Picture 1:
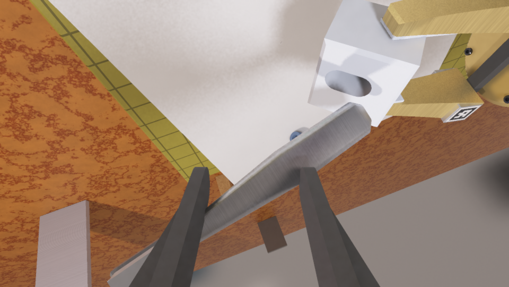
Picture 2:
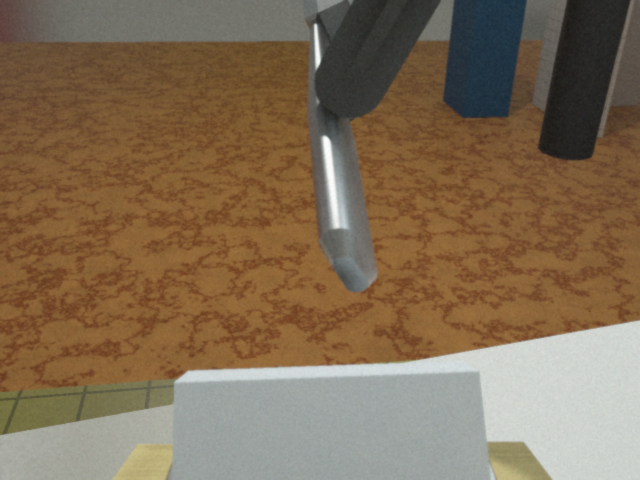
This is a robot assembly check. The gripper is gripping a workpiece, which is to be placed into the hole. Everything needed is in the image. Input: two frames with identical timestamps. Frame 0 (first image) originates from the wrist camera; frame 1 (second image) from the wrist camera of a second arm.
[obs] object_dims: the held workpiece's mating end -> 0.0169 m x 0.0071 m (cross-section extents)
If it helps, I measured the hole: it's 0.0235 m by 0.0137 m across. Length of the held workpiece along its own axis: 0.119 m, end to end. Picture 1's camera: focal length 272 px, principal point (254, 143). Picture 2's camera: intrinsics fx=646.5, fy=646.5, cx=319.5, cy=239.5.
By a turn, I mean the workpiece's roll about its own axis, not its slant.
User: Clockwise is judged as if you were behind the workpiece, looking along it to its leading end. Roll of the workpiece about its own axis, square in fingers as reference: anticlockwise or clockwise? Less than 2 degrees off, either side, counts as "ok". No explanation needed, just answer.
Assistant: Clockwise
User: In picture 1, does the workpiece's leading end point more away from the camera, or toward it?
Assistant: Away
